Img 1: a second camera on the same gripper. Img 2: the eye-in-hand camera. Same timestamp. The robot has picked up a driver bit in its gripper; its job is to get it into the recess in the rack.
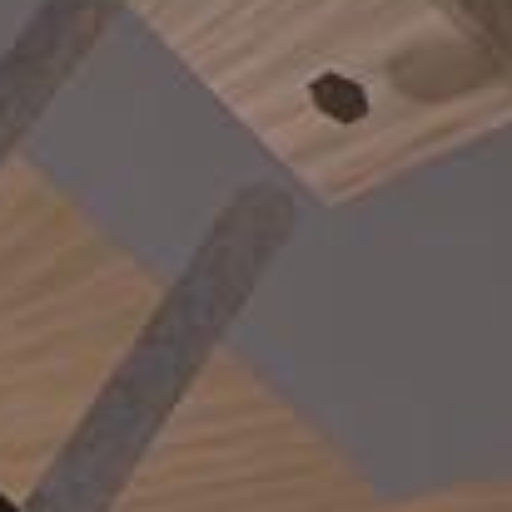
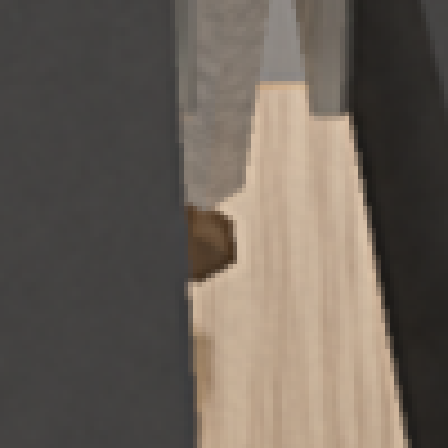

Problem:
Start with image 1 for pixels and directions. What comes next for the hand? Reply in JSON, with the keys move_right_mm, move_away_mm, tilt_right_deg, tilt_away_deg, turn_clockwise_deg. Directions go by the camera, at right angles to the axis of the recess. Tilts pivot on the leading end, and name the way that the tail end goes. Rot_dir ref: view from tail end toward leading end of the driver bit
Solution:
{"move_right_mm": 0.0, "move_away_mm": 0.0, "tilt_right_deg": 0, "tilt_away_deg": 0, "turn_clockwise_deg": 0}

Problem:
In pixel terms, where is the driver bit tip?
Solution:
[270, 201]

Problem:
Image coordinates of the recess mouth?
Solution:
[339, 98]

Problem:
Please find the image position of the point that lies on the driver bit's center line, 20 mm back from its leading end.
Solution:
[170, 350]

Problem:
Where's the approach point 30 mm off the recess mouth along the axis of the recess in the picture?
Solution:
[195, 313]

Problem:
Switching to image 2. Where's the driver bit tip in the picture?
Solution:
[203, 169]

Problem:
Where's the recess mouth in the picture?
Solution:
[197, 241]

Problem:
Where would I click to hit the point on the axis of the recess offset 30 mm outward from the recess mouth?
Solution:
[212, 84]

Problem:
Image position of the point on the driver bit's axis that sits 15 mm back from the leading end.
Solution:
[212, 86]

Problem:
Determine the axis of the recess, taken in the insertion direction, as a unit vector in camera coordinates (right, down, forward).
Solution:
[0.00, 0.53, 0.85]

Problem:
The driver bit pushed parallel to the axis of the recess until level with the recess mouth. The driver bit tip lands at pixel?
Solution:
[196, 241]

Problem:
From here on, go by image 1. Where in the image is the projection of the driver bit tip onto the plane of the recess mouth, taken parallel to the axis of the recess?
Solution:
[339, 98]
